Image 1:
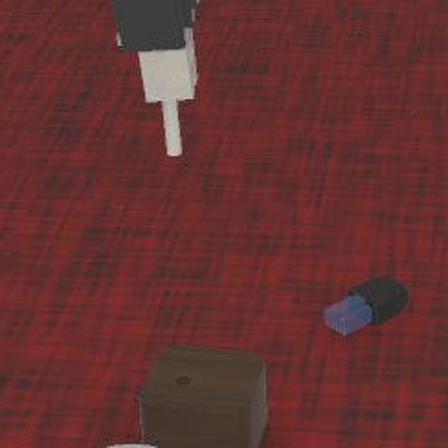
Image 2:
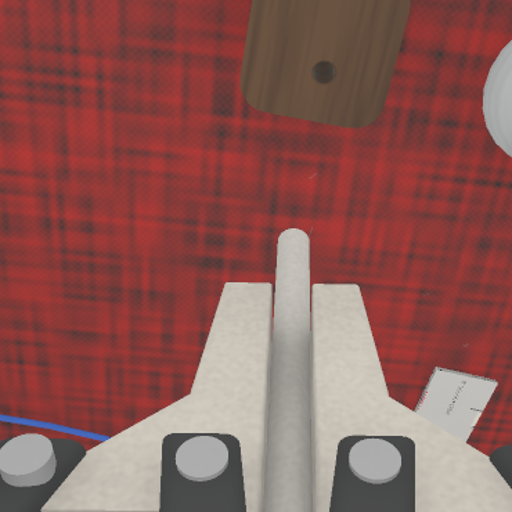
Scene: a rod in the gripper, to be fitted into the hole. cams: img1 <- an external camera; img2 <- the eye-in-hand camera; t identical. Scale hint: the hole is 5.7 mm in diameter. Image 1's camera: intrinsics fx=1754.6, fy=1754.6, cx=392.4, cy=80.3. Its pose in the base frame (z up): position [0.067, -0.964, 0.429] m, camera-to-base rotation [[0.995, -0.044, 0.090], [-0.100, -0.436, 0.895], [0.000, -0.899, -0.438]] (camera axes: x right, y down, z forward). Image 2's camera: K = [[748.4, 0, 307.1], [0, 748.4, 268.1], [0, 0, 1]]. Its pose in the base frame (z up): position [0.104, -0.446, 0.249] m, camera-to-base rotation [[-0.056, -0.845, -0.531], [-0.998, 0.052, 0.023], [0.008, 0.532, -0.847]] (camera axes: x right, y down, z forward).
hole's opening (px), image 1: (183, 380)
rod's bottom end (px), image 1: (174, 152)
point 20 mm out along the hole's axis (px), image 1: (180, 332)
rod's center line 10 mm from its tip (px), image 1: (171, 126)
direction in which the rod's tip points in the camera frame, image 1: [0.04, 0.90, 0.43]
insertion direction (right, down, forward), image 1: [0.00, 0.90, 0.44]
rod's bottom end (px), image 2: (293, 241)
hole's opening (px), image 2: (324, 73)
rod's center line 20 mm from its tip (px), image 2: (291, 323)
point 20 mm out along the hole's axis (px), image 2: (326, 100)
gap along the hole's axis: 87 mm
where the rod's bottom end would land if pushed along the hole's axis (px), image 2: (296, 68)
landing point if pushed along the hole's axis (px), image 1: (187, 368)
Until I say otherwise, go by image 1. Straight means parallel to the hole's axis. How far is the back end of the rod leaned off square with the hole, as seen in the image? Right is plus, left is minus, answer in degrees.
-2°
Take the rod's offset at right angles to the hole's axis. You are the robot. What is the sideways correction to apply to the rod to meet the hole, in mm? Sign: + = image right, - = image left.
-2 mm
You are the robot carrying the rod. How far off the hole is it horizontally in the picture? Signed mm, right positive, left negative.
+2 mm
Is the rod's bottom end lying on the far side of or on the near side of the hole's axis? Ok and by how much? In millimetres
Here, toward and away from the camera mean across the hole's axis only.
7 mm to the far side
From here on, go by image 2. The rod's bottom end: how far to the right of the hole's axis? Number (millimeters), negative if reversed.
-7
